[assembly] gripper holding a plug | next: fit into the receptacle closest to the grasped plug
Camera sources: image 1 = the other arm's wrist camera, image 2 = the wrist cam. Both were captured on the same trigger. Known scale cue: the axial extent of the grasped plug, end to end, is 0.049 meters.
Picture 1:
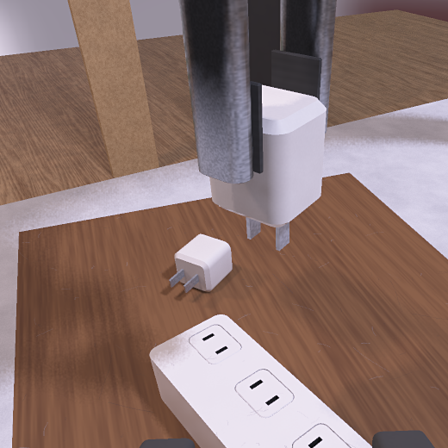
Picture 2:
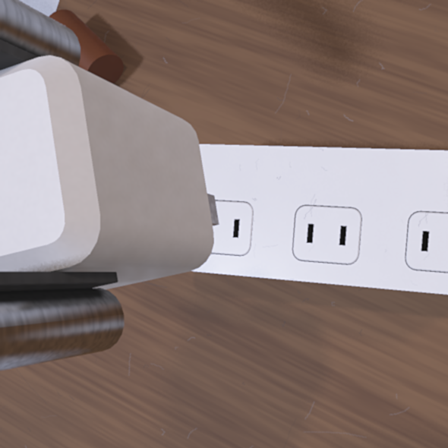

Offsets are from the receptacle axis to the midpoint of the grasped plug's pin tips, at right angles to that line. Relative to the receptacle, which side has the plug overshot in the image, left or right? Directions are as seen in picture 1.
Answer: Right

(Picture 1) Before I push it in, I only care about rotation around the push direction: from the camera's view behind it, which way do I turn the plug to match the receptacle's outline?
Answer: Clockwise

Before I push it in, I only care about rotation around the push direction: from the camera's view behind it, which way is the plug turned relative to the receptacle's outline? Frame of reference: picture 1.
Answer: Counterclockwise
